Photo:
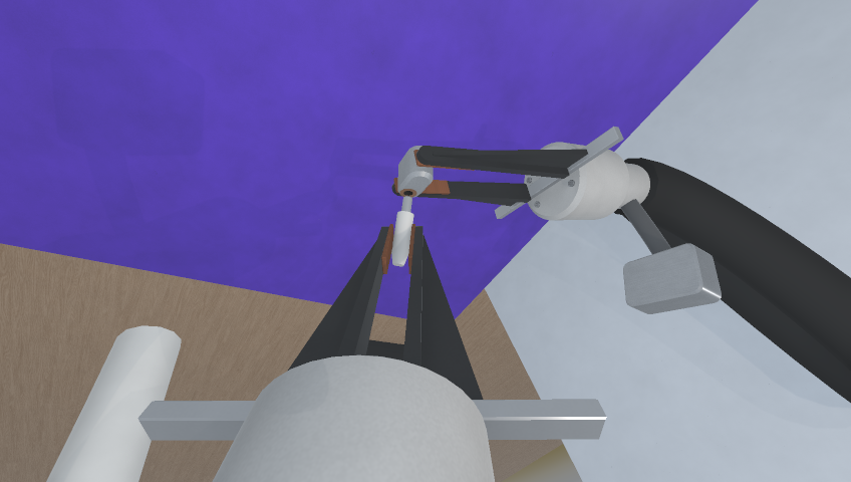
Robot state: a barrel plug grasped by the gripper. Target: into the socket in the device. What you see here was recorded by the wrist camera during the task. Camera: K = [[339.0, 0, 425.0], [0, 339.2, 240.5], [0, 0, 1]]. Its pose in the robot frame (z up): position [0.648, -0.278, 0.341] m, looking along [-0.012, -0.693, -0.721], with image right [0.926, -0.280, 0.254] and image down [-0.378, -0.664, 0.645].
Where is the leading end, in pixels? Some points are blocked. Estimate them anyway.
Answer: (408, 197)
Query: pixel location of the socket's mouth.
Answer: (408, 193)
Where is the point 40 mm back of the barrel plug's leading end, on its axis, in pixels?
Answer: (398, 262)
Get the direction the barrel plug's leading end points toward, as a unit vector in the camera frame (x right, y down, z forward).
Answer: [0.12, -0.95, 0.29]
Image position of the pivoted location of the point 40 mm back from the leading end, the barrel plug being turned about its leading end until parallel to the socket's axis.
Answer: (406, 260)
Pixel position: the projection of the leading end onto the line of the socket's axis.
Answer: (408, 198)
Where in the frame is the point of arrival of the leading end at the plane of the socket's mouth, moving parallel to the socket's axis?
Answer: (408, 192)
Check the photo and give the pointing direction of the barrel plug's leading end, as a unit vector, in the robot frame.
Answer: [0.46, 0.39, -0.79]
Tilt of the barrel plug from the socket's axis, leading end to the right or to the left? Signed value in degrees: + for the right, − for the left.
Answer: 7
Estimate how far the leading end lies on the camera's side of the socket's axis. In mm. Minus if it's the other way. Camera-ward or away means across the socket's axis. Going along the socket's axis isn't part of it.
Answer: 1.3
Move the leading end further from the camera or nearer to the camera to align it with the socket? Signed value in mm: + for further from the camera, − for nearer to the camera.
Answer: 1.3
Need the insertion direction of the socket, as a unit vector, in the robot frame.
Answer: [0.34, 0.34, -0.88]
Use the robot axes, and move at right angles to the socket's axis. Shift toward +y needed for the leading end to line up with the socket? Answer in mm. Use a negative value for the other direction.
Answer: -1.2
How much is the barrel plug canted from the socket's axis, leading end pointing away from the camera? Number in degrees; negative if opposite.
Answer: -6
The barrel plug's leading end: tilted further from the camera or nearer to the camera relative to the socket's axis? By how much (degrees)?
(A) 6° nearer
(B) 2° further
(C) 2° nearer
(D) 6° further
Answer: A
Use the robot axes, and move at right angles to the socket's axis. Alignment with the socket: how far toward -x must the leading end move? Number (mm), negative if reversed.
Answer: 0.2
